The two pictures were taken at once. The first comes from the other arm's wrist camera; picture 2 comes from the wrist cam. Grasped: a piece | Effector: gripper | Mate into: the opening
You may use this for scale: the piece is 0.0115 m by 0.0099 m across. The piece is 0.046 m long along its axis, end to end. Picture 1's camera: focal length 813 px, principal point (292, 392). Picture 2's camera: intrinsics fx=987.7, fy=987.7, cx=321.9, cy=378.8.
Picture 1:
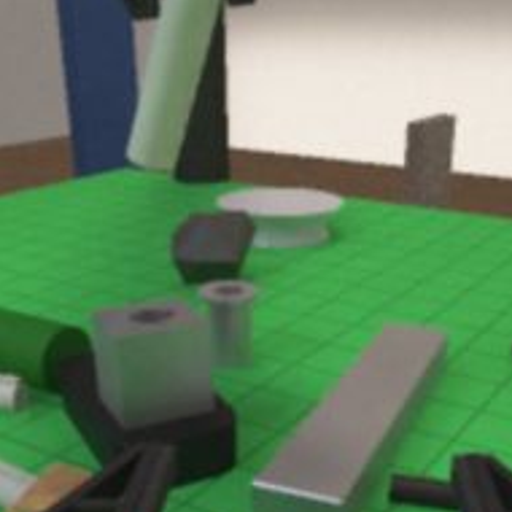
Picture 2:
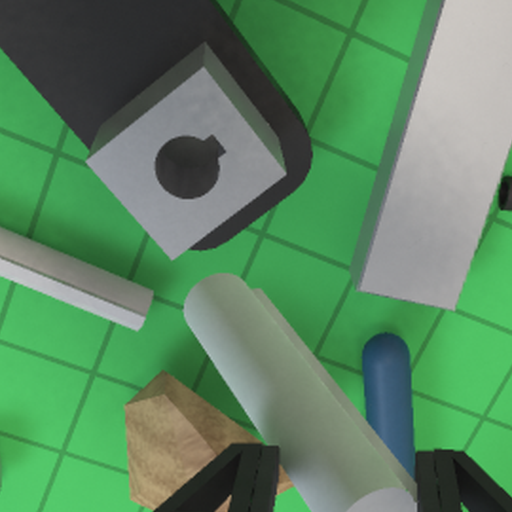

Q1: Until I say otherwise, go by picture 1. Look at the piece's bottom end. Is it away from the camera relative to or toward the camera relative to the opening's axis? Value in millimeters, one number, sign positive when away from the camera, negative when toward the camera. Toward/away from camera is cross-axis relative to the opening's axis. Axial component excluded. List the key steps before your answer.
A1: Picture 1: tip at (147, 159), opening at (149, 316)
Picture 2: tip at (216, 304), opening at (187, 167)
Let g be the gap along the axis, d the offset away from picture 1's camera, and s the offset to the right in picture 1
s ≈ 2.2 mm
In picture 1 it looks 38.0 mm out along the axis: 0.94 g + 0.34 d = 38.0
In picture 2 it looks 18.2 mm out along the axis: 0.27 g - 0.87 d - 0.42 s = 18.2
Solving: g = 43.5 mm, d = -8.5 mm
=> -8.5
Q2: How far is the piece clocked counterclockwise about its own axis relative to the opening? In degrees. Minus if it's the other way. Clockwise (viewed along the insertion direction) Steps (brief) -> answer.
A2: Across its tip, its midline runs from (125, 149) to (169, 168)
Matched to the opening, that would run from (125, 156) to (169, 161)
So it's rolled about 37° clockwise
=> -37
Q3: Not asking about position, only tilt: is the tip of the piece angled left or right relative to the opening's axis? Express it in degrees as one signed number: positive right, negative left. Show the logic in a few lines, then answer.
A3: Tip at (147, 159)
30 mm back along its center line: (178, 36)
If it were straight, that would be at (138, 23)
The difference has a component of 38.5 px right
At about 4.51 px/mm, that's 38.5 / 4.51 = 8.5 mm
Its back end leans asin(8.5 / 30) = 16° that way, so its tip points left
=> -16
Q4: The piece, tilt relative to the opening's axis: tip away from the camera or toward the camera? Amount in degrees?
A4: away, 16 degrees
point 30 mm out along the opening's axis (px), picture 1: (141, 207)
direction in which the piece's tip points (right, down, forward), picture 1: [-0.33, 0.74, 0.59]
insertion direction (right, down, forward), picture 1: [-0.01, 0.90, 0.43]
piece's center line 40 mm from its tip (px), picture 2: (347, 485)
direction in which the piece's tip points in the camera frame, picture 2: [-0.44, -0.56, 0.70]
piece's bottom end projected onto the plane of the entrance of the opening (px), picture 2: (216, 208)
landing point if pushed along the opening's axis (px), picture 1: (158, 326)
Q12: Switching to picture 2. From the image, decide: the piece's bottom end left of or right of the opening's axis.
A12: right
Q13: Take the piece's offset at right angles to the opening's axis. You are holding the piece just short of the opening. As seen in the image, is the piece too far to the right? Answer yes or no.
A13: Yes
